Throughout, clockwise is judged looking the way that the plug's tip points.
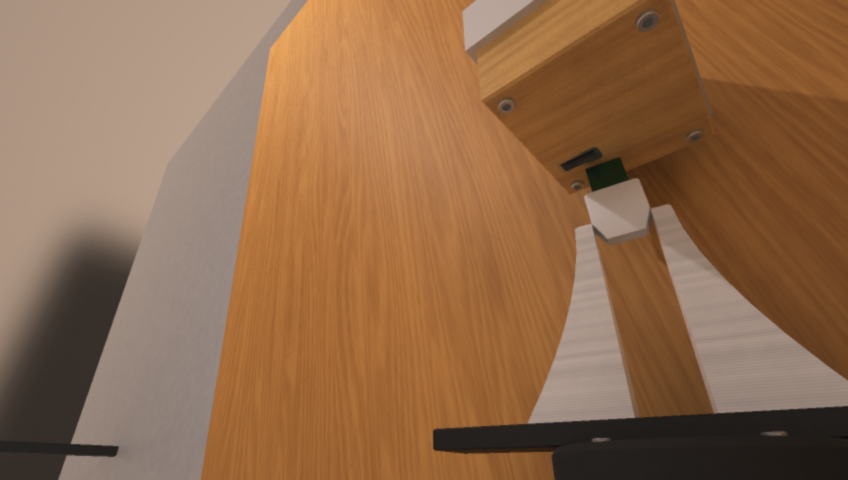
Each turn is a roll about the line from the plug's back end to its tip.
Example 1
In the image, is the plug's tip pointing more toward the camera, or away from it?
away
